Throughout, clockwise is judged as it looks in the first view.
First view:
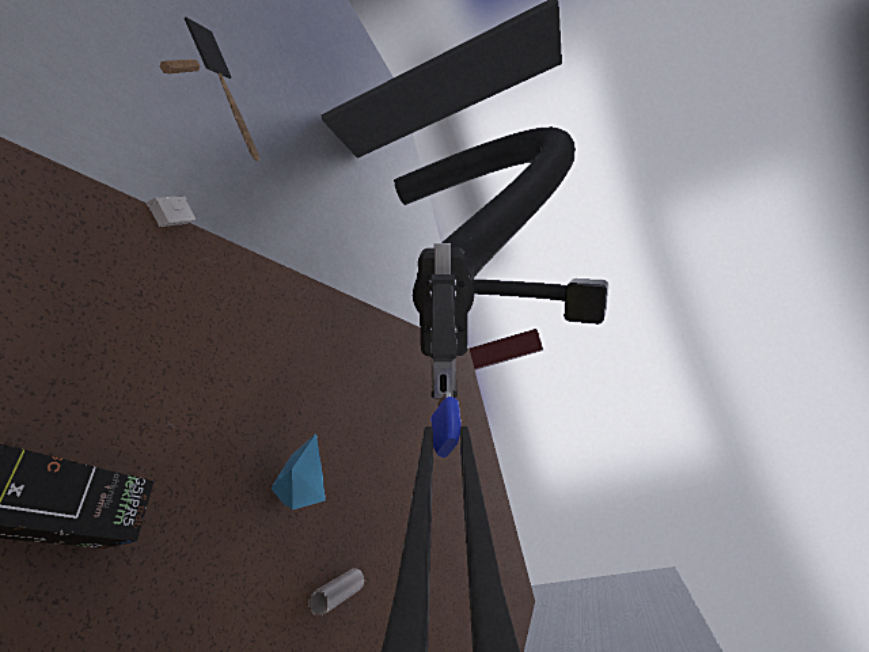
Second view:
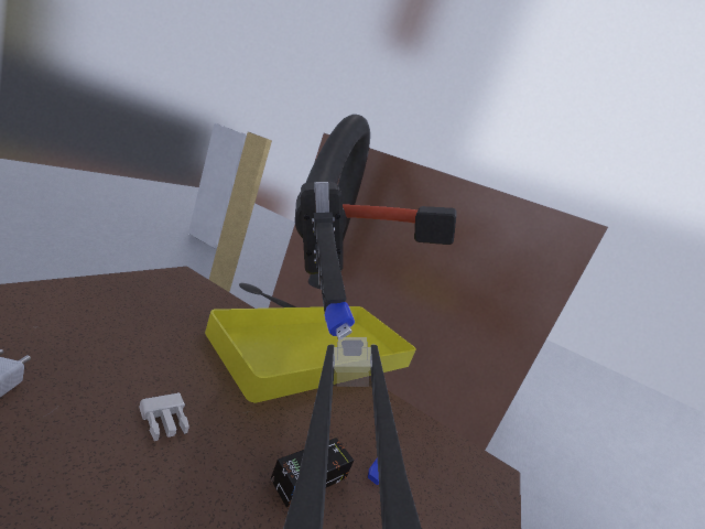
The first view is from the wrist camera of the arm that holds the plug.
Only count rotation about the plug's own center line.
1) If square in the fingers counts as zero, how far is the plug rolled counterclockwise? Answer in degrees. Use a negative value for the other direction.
-32
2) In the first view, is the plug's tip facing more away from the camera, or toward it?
Away
